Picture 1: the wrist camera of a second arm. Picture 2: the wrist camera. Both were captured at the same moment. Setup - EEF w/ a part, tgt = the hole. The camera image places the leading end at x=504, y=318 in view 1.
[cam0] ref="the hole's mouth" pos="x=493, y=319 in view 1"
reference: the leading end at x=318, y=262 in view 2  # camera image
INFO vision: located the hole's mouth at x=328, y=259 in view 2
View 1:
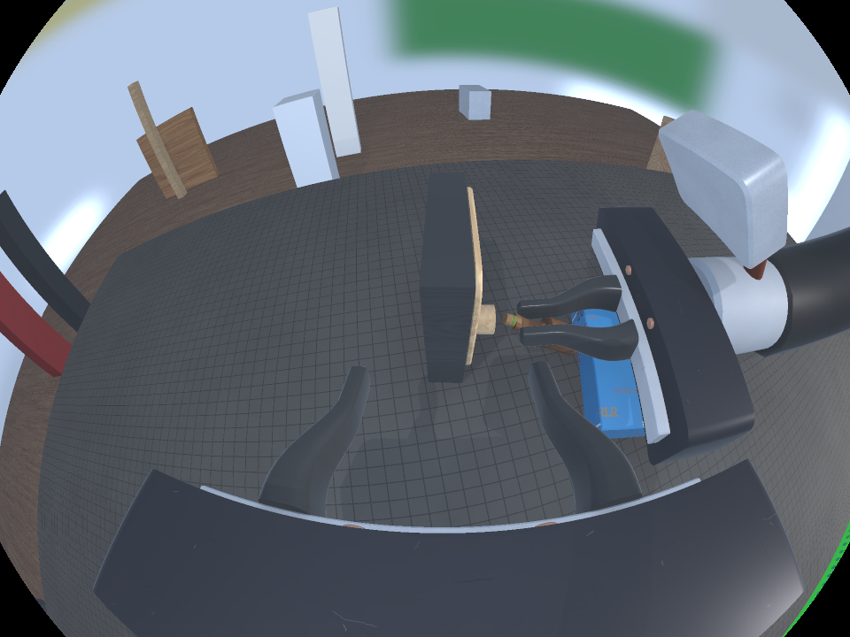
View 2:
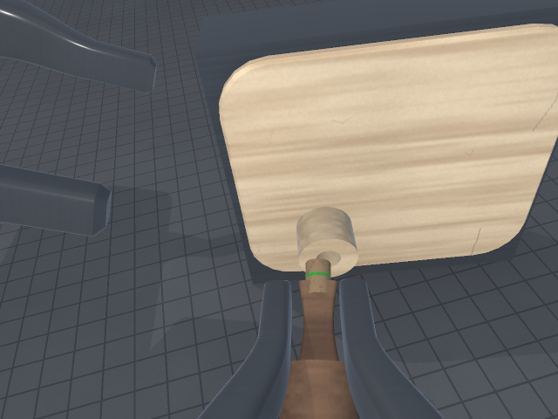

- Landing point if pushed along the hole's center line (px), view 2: x=316, y=247

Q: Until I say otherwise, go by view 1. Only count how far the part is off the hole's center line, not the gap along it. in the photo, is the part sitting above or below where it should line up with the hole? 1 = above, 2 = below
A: 1

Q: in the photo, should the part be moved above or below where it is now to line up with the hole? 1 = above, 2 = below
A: 2
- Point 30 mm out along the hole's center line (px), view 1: x=548, y=320

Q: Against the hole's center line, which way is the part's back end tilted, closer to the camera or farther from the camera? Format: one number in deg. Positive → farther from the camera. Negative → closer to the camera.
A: +12

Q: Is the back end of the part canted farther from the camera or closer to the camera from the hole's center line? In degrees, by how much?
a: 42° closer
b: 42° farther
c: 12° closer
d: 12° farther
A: d
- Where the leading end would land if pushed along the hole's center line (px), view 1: x=495, y=318

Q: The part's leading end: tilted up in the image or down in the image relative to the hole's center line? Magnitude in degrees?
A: 15° up

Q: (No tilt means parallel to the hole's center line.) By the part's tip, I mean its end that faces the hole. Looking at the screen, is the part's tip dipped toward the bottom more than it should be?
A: No
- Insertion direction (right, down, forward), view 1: [-1.00, -0.02, 0.07]
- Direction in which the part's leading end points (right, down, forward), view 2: [0.03, -0.89, 0.46]
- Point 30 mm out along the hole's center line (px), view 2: x=344, y=370
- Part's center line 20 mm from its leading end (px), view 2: x=318, y=348

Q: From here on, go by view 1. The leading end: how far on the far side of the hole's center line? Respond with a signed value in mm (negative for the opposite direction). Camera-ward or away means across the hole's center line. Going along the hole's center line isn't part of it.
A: -5.7

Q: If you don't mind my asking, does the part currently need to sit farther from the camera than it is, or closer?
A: farther

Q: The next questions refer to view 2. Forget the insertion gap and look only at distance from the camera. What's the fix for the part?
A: Move it away from the camera.
